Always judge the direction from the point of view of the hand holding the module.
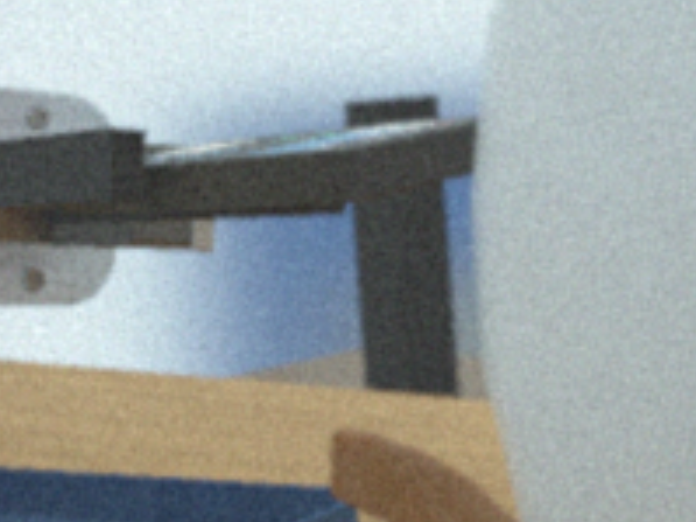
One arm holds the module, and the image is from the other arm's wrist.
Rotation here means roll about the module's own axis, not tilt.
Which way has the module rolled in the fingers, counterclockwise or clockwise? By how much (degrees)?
clockwise, 13.3 degrees
